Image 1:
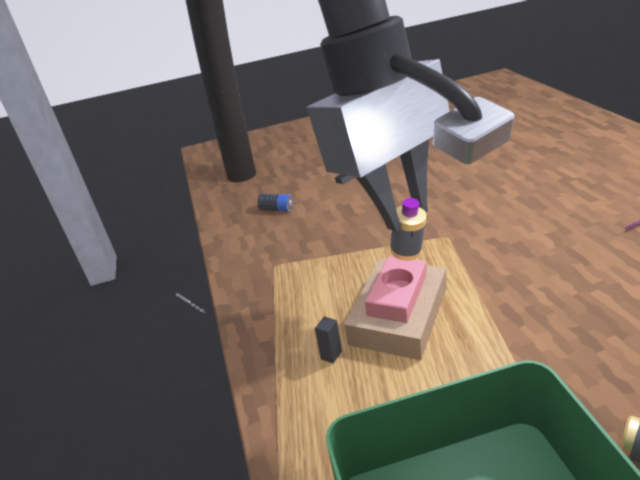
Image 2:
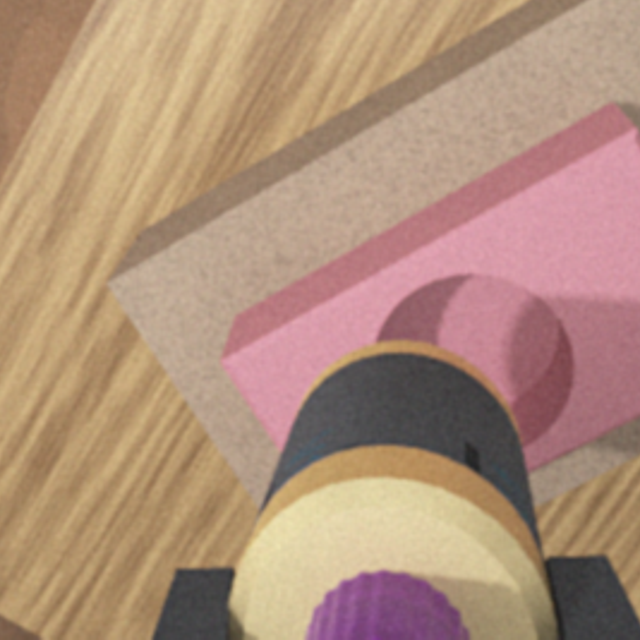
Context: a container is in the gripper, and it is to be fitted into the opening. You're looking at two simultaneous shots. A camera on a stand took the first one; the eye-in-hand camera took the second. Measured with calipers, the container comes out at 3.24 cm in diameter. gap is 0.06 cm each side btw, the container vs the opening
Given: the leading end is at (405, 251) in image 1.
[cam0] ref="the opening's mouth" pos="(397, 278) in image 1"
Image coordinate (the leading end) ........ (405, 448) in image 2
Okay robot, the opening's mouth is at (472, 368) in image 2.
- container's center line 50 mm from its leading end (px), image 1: (409, 213)
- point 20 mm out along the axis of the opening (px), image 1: (396, 263)
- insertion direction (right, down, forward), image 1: [0.14, 0.82, 0.55]
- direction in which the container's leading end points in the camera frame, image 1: [0.01, 0.77, 0.63]
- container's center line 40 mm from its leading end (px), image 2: (393, 594)
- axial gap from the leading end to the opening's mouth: 29.7 mm
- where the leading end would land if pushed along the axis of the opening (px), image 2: (403, 355)
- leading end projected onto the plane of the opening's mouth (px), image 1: (406, 274)
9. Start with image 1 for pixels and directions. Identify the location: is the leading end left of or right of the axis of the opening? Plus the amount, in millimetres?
right, 10.1 mm
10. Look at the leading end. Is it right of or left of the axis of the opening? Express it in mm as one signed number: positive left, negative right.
-10.1
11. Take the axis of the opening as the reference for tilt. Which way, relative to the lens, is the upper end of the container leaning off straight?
Toward the lens
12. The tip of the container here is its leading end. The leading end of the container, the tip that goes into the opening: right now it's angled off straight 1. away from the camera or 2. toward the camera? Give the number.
1
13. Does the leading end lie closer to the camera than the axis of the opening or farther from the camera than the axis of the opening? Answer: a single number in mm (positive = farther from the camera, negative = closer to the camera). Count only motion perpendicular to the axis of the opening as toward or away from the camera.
6.0
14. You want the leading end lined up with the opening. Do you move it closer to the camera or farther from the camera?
closer
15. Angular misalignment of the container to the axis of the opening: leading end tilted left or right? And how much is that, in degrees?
left, 8°
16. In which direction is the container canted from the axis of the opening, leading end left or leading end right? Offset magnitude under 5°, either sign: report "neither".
left
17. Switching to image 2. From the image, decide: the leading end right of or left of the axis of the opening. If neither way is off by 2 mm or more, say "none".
left
